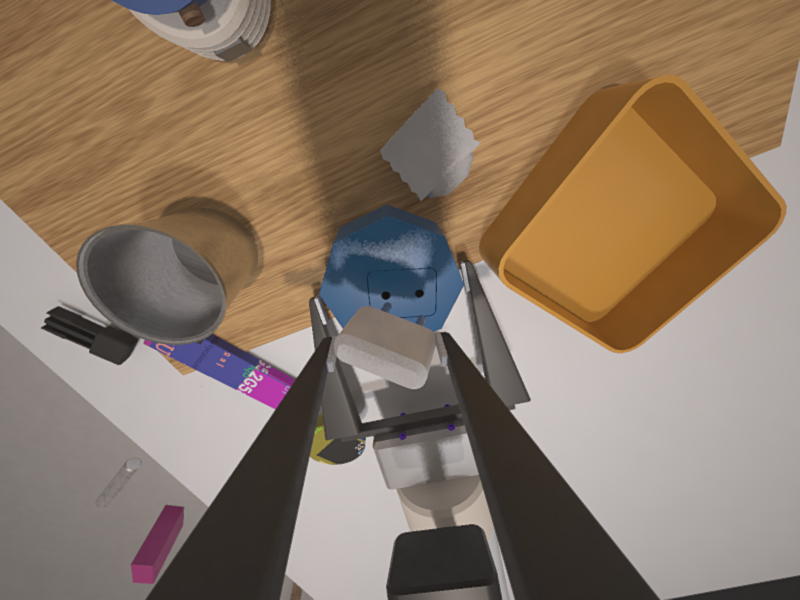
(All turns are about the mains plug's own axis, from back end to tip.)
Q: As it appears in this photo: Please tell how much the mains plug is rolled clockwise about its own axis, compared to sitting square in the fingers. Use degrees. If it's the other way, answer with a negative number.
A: 16
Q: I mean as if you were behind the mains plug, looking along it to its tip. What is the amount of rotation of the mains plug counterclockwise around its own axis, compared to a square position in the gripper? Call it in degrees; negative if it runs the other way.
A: -16
